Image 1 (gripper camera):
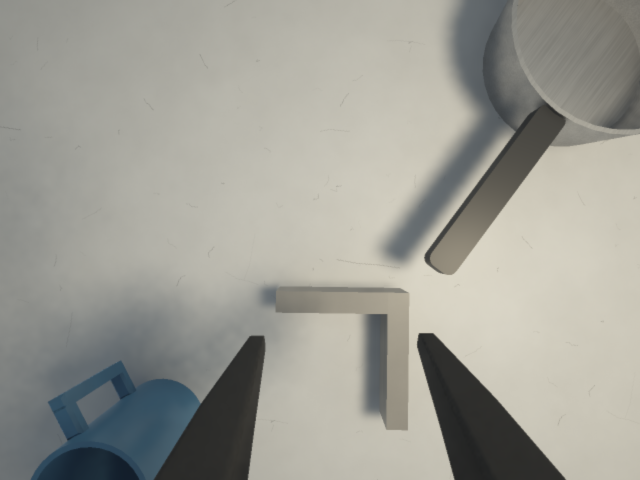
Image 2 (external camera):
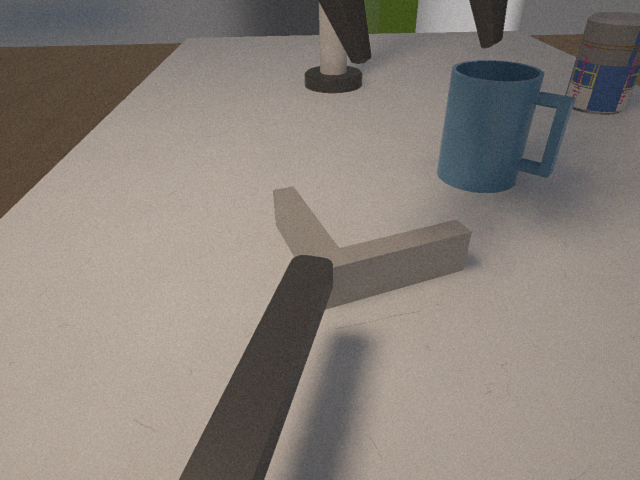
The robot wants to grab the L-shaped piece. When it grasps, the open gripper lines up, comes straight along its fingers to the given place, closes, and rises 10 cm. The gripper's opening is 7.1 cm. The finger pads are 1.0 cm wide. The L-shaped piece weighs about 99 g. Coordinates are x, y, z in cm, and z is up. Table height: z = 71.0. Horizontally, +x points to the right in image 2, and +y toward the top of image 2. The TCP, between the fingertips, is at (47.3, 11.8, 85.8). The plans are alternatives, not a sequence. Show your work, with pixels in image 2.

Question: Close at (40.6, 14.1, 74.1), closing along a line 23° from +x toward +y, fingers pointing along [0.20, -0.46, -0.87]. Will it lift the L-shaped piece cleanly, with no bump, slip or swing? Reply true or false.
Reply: Open fingertips: (257, 237) and (352, 214)
Their height above the table: 3.1 cm
Way in: clear.
The fingers overlap it by 0.5 cm from their tips.
Width at the pads: 1.6 cm
Once gripped, the pads press on it head-on.
Weight: about 99 g
Center of mass: (349, 249)
The pads can hold that.
Answer: true

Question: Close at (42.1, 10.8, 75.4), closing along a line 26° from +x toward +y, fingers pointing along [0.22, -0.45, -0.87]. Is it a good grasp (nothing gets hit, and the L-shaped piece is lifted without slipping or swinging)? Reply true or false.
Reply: Open fingertips: (275, 251) and (378, 222)
Their height above the table: 4.4 cm
Way in: clear.
Between the pads: nothing. They close 1.0 cm short of it.
Answer: false
